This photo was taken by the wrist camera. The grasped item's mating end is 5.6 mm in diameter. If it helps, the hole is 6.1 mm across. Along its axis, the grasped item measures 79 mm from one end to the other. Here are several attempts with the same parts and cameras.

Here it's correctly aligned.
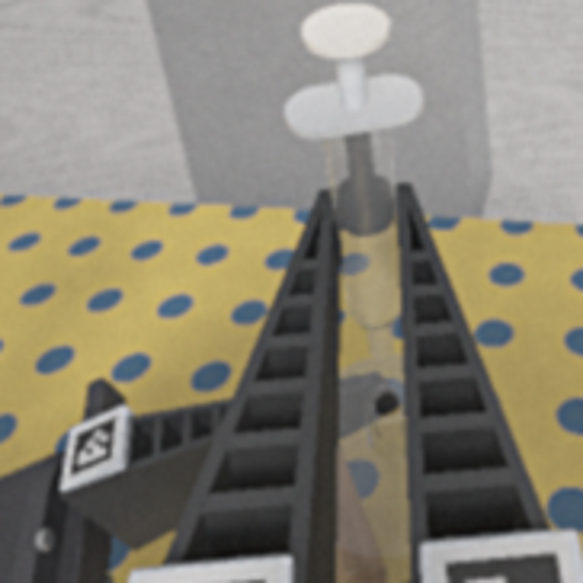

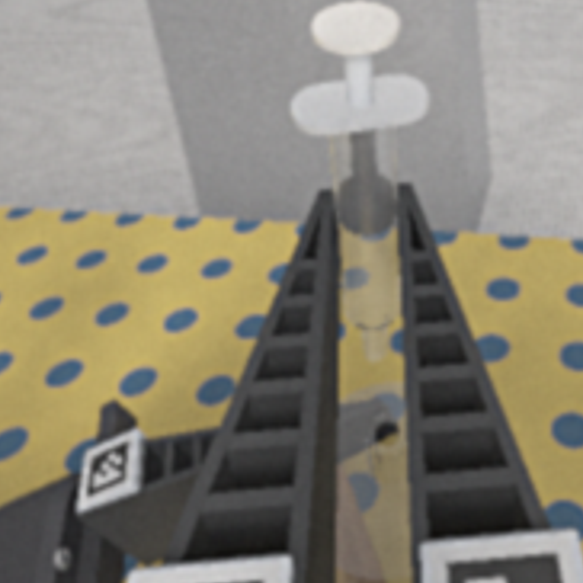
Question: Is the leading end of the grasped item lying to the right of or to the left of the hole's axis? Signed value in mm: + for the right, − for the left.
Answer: -0.5
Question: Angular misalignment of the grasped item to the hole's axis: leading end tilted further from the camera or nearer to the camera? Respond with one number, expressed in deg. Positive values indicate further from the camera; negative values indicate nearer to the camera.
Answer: -1
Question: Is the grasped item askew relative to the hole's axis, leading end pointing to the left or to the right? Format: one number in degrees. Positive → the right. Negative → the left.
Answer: -2
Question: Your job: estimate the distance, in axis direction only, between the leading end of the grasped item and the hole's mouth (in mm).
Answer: 35.0

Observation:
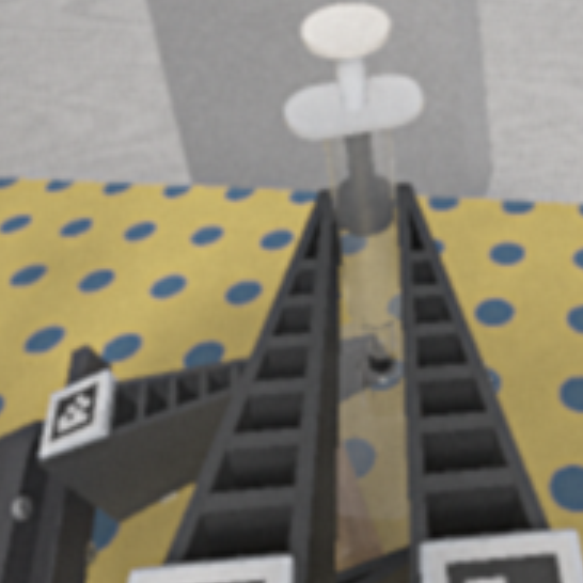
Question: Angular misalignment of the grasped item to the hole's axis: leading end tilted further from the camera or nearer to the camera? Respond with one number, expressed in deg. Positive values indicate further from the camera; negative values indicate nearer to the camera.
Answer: 0
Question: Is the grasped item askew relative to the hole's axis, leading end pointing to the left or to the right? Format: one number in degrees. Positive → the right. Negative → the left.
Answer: 0
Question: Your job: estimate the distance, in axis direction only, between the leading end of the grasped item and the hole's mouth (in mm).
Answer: 1.2
